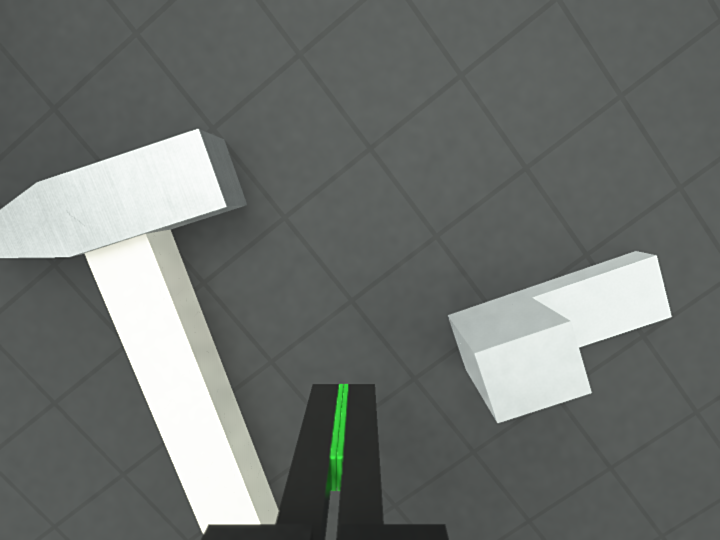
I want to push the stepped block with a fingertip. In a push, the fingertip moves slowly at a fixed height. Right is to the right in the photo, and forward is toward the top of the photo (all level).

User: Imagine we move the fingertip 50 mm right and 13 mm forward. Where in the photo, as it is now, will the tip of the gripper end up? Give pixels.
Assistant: (489, 362)

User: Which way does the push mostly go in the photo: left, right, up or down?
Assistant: right

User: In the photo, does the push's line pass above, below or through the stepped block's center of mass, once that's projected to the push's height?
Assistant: Through it

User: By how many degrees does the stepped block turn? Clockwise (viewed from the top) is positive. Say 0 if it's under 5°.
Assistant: 0

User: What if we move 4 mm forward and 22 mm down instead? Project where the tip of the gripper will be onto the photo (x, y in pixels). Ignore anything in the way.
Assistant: (346, 362)

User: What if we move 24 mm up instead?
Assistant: (340, 433)

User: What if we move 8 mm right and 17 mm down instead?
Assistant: (367, 376)
